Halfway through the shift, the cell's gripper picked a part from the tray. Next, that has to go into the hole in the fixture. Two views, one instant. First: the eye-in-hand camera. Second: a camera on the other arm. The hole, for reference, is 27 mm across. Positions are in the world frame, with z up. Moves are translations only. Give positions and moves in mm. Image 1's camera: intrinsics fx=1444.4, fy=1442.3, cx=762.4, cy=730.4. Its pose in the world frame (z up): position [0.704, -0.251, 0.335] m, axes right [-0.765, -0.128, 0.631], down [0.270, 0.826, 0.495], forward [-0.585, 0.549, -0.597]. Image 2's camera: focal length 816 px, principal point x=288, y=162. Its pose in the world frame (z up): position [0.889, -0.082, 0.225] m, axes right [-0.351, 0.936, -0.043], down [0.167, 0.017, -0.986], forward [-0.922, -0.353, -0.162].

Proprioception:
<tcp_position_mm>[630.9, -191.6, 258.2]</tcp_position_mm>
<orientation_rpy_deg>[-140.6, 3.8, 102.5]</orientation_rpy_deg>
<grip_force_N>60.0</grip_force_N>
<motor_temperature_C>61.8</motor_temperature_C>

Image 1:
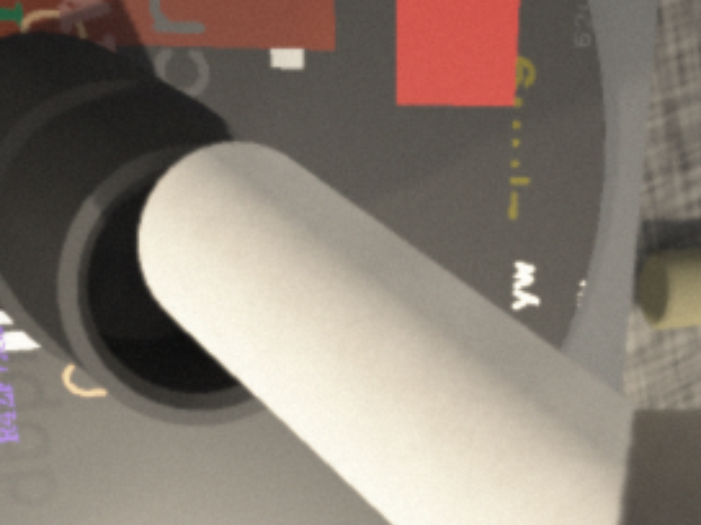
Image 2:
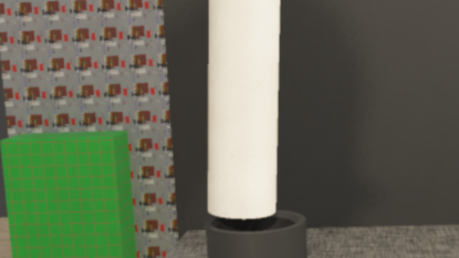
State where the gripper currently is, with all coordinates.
[630.9, -191.6, 258.2]

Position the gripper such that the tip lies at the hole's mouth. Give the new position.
[634.1, -185.2, 255.5]

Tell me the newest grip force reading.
60.0 N

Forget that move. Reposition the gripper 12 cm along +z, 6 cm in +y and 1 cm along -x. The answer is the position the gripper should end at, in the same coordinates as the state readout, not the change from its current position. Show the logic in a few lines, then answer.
Now at [630.9, -191.6, 258.2]
Move by [-10.0, 60.0, 120.0]
x: 630.9 - 10.0 = 620.9
y: -191.6 + 60.0 = -131.6
z: 258.2 + 120.0 = 378.2
Final answer: [620.9, -131.6, 378.2]
